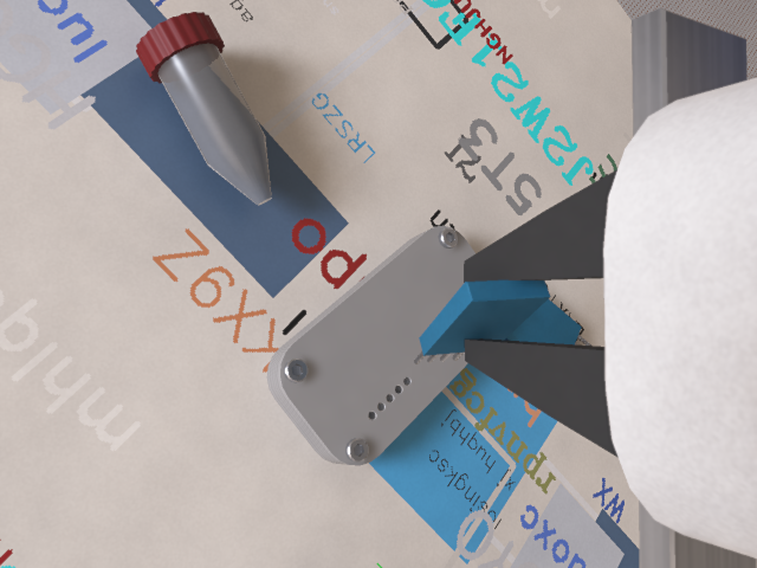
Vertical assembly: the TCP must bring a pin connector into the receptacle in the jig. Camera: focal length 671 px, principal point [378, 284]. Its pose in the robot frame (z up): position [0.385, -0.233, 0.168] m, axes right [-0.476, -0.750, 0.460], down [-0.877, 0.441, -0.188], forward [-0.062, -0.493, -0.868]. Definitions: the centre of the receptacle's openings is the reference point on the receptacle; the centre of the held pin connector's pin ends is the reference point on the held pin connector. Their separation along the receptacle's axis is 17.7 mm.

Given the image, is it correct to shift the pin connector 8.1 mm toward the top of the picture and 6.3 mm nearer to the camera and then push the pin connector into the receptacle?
Not yet. That move goes the wrong way. Swing the pin connector's tail end 18 degrees toward the bottom of the picture and 7 degrees further from the camera, pivoting on its leading end. Roll it 35 degrees anticlockwise, as seen from its tail end. Move the pin connector 8.1 mm toward the bottom of the picture and 6.3 mm nearer to the camera. Then push it straight in.
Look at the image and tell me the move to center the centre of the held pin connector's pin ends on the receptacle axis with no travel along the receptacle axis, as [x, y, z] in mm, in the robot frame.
[-4.8, 9.1, 0.0]
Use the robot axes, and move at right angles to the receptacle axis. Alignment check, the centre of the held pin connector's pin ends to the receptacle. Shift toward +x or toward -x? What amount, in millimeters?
4.8 mm -x
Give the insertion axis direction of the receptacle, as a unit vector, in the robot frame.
[0.00, 0.00, -1.00]
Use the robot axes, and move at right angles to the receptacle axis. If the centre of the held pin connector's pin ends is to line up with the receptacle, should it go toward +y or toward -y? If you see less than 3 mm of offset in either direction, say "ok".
+y
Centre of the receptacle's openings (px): [390, 398]
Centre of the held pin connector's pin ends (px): [442, 359]
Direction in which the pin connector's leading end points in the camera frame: [-0.29, 0.48, 0.83]
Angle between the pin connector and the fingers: 30 degrees
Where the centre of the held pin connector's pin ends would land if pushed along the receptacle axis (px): [406, 365]
